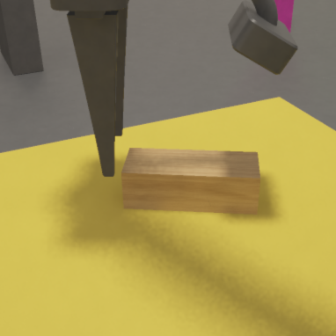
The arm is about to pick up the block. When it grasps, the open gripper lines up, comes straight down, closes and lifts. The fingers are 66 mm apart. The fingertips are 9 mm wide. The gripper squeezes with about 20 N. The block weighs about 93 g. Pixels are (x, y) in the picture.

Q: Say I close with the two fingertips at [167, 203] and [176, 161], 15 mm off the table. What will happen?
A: It's held firmly, and lifts cleanly.
